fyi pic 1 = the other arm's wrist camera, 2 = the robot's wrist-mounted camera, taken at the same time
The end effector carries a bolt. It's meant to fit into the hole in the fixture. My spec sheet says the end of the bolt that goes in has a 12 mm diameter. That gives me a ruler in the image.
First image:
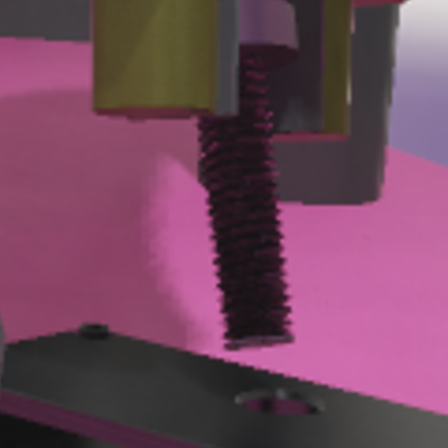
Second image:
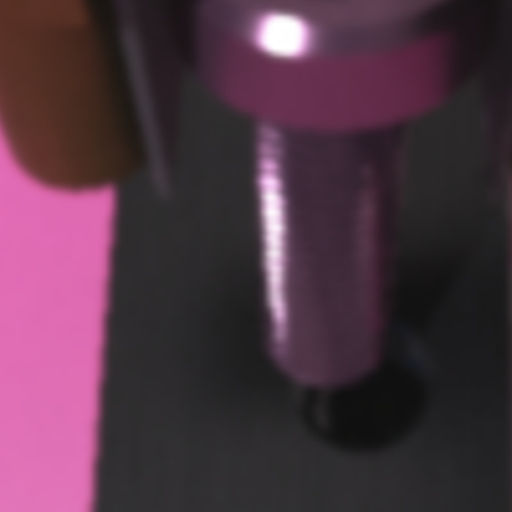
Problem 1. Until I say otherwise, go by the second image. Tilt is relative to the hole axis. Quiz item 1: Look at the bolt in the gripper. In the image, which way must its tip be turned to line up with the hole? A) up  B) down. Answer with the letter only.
A
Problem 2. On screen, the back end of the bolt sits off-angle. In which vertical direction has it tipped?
Up
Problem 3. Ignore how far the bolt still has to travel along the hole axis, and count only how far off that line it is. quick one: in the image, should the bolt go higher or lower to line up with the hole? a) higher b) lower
b
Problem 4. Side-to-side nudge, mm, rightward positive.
2.6 mm
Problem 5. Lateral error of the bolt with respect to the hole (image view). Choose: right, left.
Left
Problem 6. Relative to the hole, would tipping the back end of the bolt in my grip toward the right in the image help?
No
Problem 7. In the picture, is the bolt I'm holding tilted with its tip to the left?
Yes
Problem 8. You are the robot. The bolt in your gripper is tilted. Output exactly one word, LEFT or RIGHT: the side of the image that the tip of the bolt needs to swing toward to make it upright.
RIGHT
